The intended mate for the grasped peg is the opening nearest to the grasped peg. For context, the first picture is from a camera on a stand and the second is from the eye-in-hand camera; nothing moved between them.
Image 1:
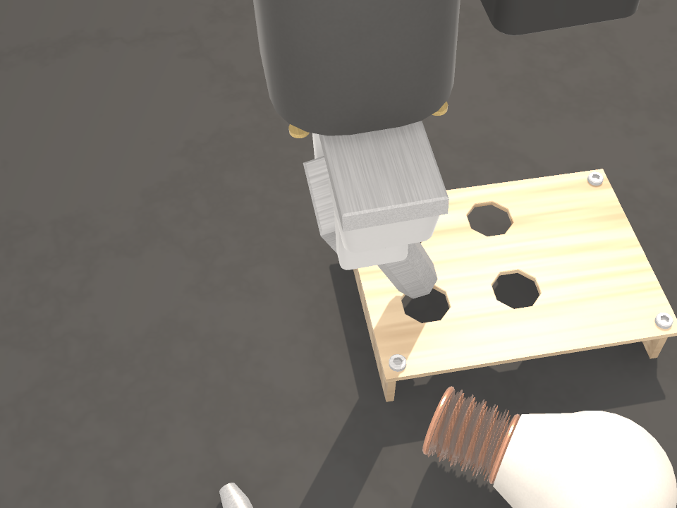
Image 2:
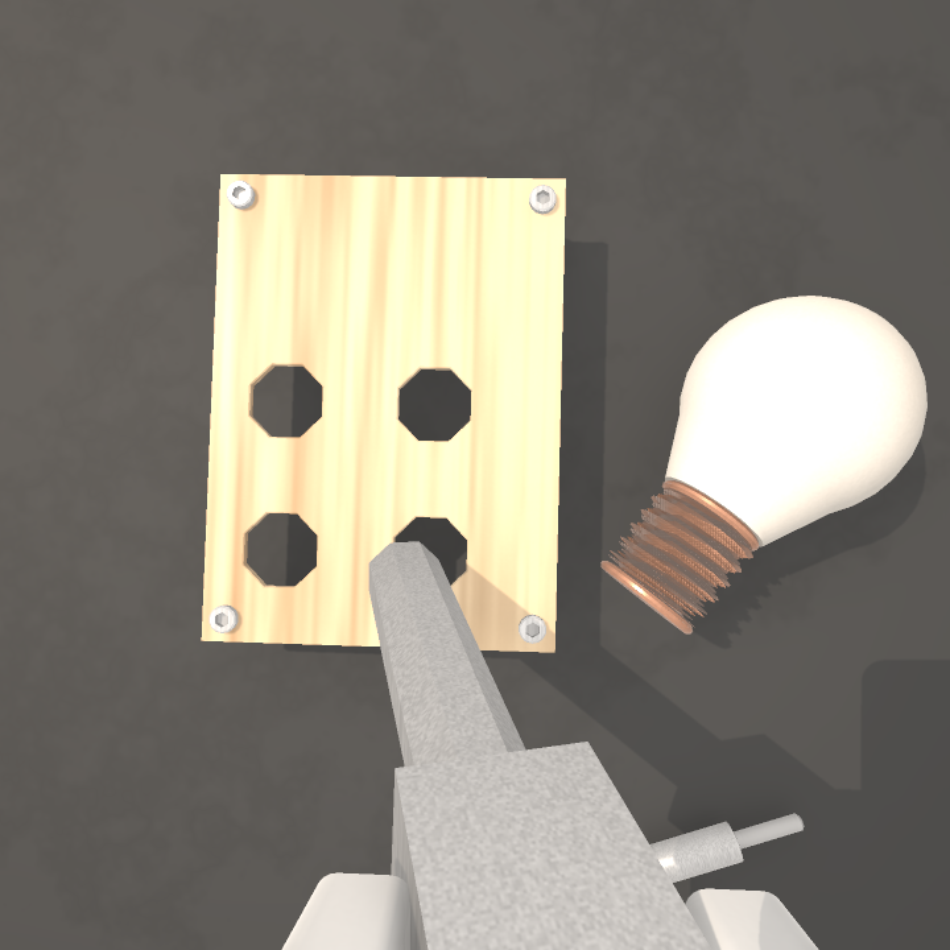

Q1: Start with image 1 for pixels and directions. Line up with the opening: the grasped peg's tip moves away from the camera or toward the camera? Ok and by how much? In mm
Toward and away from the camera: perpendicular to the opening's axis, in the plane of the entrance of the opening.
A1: toward, 4 mm

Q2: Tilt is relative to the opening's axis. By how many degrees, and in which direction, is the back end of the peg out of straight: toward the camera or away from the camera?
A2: 23°, toward the camera

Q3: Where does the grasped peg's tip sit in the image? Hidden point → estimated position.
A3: x=416, y=277

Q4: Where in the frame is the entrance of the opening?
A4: x=425, y=302

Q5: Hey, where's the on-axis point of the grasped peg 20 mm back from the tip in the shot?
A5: x=405, y=262

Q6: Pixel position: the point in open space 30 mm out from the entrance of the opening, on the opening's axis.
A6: x=432, y=253

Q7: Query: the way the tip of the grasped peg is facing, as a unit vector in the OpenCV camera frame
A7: [0.27, 0.29, 0.92]

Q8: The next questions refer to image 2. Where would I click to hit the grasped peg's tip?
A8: x=403, y=572

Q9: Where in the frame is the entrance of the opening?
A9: x=429, y=554

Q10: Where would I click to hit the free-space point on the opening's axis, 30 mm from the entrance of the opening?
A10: x=414, y=569

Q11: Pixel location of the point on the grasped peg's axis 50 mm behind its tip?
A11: x=453, y=726

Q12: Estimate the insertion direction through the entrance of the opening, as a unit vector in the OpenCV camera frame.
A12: [0.02, 0.03, 1.00]

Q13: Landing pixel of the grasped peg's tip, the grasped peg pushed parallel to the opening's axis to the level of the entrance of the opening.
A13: x=408, y=567

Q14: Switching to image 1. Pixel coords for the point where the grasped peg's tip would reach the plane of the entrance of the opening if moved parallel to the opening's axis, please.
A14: x=414, y=293

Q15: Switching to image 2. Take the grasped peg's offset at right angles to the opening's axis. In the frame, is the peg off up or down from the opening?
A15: down

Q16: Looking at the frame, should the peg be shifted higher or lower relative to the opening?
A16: Higher
